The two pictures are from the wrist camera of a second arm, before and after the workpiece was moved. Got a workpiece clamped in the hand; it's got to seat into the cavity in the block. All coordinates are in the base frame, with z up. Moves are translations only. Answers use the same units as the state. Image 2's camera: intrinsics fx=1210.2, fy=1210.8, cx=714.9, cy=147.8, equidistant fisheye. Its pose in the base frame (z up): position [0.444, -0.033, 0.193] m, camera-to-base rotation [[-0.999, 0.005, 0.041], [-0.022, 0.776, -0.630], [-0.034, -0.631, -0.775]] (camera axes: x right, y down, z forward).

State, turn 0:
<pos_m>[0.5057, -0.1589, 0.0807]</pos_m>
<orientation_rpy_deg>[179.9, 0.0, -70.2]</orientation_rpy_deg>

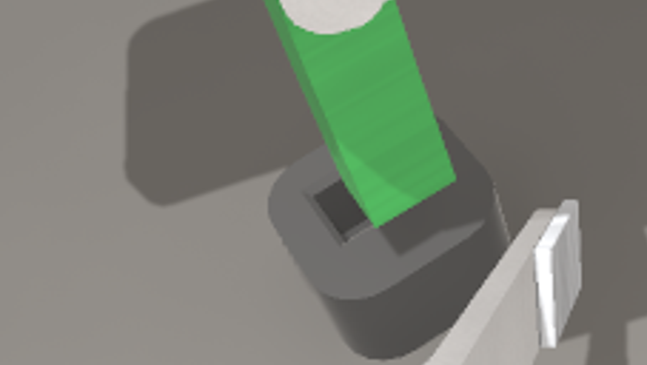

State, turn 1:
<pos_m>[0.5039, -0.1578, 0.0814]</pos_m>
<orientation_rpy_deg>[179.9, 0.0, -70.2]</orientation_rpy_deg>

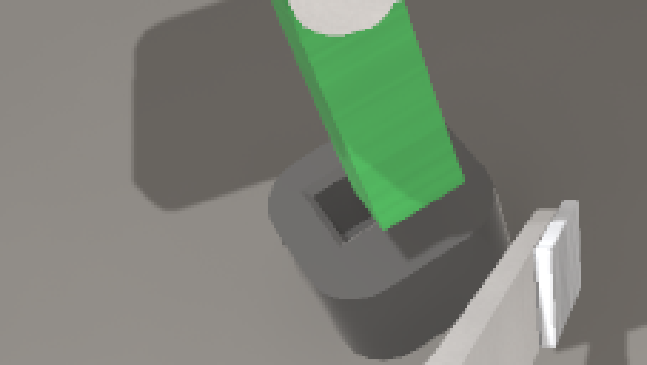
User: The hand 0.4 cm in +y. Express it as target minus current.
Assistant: [0.0000, 0.0040, 0.0000]
